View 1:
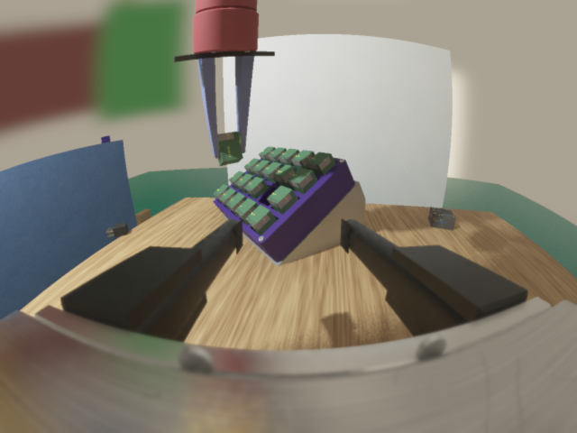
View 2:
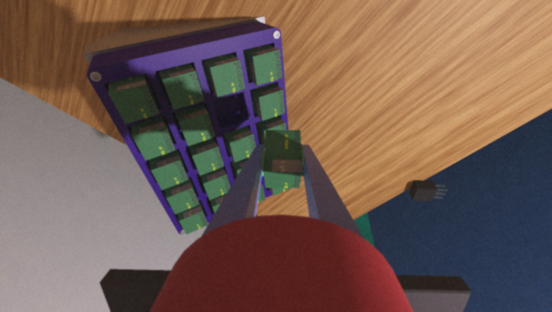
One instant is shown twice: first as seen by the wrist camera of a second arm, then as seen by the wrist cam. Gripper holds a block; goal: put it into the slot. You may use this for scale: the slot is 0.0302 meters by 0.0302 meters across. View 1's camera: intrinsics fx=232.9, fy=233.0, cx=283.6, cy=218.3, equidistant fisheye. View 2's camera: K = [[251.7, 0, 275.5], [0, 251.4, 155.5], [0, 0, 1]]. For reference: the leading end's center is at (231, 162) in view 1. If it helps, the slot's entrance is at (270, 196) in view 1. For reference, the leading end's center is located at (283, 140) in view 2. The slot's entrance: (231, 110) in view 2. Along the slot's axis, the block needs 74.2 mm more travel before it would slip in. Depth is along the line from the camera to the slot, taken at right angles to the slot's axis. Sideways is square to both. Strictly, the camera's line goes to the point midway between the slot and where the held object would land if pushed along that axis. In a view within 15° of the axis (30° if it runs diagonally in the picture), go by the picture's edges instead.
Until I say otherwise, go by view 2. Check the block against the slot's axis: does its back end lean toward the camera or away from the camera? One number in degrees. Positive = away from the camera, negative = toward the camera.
5
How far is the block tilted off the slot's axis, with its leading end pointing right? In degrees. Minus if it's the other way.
35
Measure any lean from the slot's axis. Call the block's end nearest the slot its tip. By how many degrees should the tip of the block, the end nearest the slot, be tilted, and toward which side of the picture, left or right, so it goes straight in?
35° to the left
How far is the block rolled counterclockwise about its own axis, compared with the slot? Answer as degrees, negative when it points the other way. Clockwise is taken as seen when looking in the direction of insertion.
0
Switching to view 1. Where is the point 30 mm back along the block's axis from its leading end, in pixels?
(225, 139)
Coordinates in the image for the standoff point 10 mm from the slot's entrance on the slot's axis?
(267, 191)
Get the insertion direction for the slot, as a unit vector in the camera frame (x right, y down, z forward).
[0.47, 0.67, 0.58]
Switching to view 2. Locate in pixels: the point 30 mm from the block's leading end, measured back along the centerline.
(282, 175)
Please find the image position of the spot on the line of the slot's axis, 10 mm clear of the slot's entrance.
(235, 114)
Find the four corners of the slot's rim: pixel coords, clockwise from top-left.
(212, 100), (243, 91), (248, 119), (220, 128)
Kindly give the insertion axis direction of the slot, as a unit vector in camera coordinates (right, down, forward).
[-0.45, -0.53, 0.72]
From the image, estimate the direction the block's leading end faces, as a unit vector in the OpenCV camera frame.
[0.02, -0.85, 0.53]
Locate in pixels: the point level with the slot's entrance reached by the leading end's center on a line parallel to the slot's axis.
(247, 103)
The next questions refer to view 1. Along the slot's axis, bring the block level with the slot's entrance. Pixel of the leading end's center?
(262, 204)
